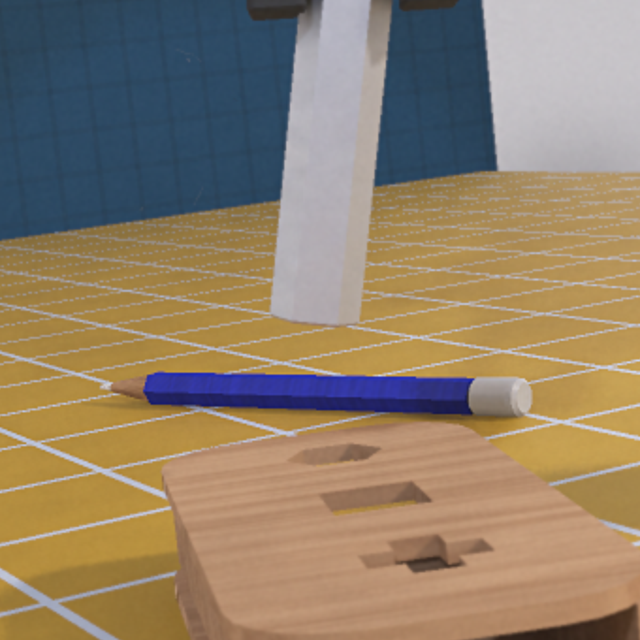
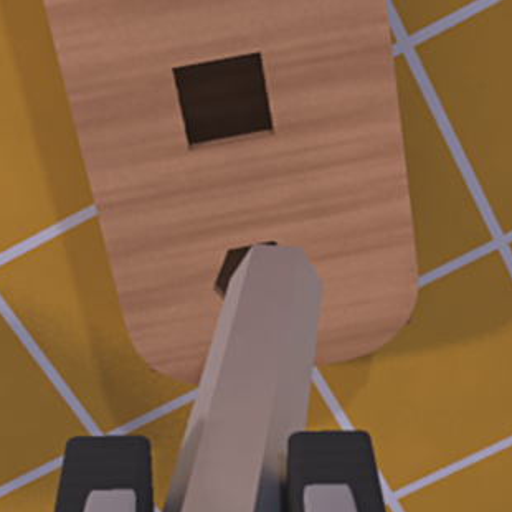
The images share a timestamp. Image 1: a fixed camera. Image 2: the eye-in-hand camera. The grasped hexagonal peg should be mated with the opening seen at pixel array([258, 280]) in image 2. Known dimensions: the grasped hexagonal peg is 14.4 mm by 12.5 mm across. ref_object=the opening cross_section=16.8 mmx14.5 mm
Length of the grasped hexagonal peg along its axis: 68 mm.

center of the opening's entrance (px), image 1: (334, 454)
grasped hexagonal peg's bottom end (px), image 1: (314, 321)
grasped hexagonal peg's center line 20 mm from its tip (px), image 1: (326, 197)
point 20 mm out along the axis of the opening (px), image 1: (322, 338)
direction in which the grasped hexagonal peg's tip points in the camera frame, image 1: [-0.10, 0.99, 0.12]
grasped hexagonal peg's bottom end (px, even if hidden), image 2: (277, 280)
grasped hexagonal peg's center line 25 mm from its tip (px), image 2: (258, 370)
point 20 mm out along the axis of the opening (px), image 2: (268, 337)
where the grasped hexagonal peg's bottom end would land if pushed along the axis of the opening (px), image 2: (262, 214)
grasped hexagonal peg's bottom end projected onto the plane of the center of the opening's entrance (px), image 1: (330, 471)
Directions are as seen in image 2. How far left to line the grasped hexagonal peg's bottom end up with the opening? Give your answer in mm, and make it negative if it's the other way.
3.1
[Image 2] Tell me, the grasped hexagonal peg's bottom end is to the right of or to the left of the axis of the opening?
right
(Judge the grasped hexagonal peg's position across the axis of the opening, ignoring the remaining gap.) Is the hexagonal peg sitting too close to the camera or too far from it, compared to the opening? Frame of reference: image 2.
Too close
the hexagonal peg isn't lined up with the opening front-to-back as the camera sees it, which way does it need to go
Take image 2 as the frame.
back, away from the camera
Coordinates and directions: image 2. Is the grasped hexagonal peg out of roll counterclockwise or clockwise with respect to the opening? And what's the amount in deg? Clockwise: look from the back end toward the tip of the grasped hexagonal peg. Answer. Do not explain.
clockwise, 9.6°
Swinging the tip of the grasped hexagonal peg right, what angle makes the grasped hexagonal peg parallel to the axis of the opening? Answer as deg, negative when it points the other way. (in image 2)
-11.6
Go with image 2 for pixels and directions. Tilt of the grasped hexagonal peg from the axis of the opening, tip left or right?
right
